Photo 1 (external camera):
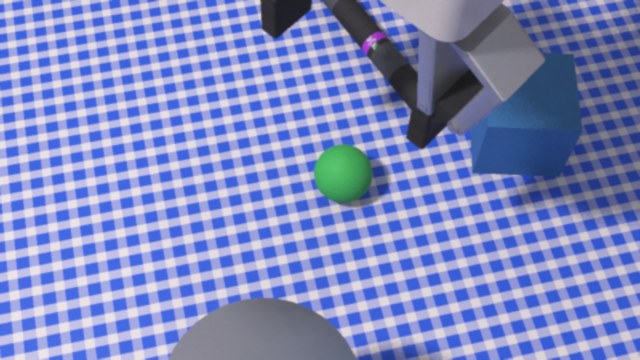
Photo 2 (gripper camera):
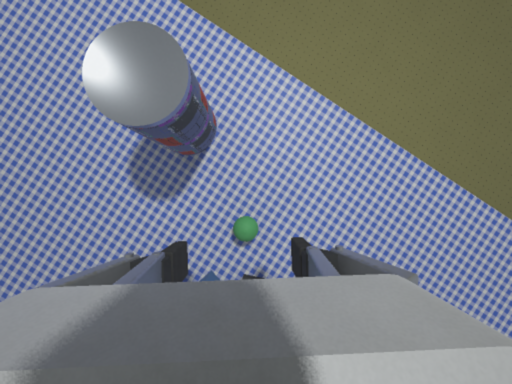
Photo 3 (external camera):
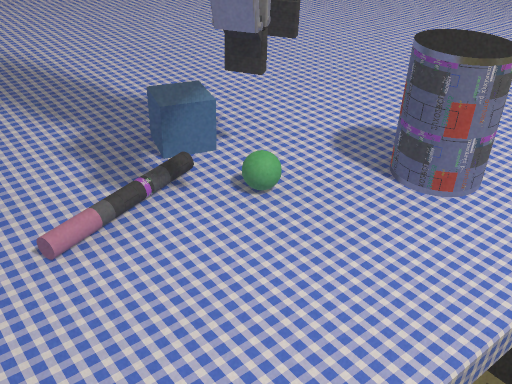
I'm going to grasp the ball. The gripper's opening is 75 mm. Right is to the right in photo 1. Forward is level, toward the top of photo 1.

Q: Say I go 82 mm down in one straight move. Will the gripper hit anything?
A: No.
